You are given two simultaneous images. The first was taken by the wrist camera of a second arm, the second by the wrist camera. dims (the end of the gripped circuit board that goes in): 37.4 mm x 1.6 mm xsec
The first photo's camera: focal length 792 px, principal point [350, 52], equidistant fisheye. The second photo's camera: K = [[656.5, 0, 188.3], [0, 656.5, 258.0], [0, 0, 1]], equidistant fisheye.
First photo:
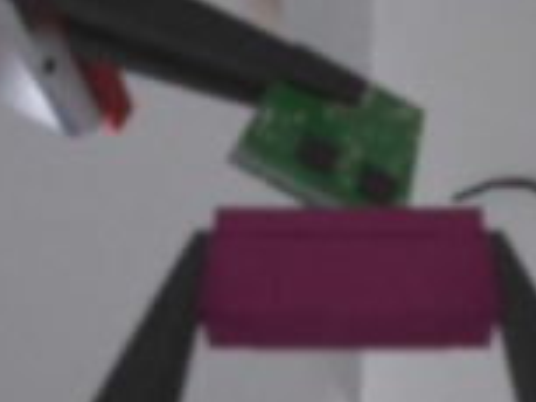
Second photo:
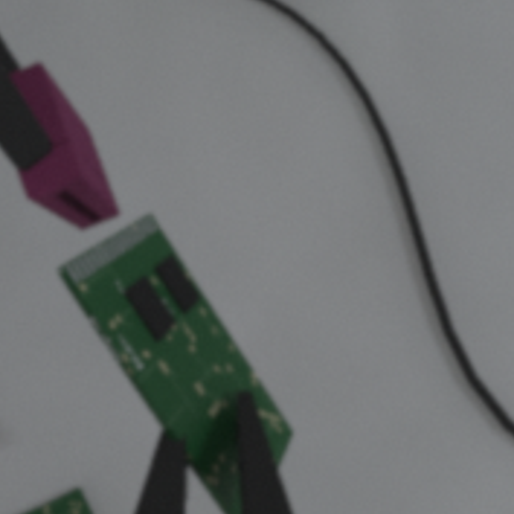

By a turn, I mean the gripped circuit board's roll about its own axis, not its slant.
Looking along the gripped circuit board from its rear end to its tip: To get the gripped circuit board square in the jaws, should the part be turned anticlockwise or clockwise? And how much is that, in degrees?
23° clockwise
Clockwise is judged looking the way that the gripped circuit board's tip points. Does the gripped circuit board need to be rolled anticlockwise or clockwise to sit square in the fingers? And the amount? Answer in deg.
23° clockwise
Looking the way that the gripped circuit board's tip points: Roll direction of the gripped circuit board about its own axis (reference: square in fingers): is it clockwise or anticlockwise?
anticlockwise
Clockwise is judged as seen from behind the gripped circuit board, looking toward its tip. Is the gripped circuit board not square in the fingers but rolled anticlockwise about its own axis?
yes
